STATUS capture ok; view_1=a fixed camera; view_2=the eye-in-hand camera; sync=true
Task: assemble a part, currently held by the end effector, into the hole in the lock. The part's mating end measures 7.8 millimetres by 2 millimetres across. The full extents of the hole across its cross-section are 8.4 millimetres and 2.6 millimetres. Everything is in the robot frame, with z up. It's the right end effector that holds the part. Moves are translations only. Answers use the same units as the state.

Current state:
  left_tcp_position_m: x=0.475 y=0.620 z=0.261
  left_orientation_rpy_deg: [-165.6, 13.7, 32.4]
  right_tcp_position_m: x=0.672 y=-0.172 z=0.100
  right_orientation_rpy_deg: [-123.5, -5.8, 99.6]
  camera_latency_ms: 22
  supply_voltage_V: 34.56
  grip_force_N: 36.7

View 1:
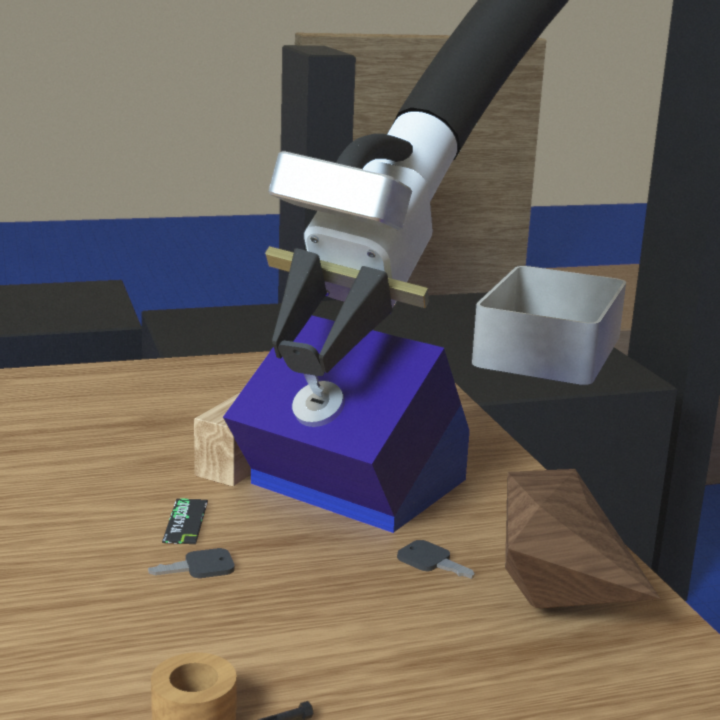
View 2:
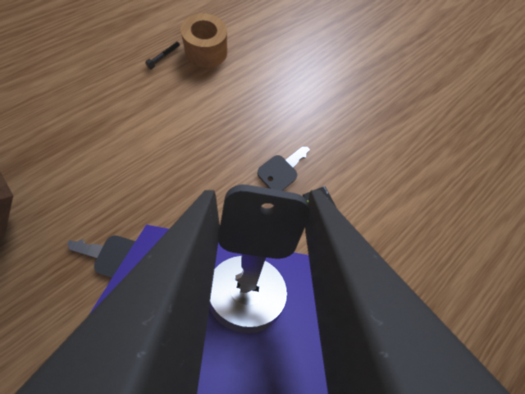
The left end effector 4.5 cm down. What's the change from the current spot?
x=0.000 y=0.000 z=-0.045
